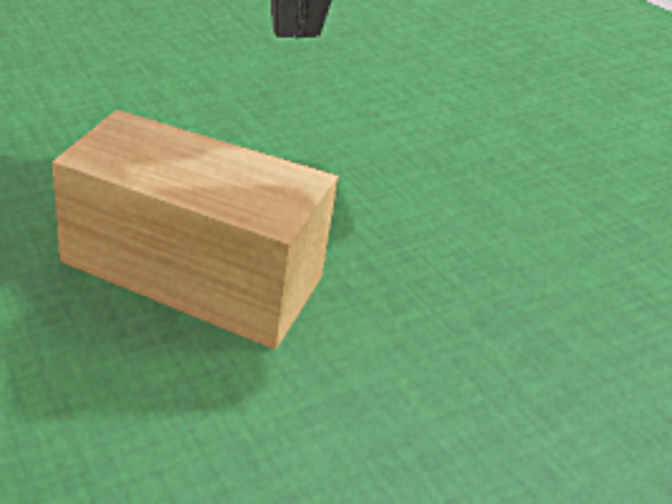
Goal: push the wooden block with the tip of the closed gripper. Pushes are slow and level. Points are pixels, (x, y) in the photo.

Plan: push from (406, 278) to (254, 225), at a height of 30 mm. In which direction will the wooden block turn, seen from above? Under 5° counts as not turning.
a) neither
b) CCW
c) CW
a
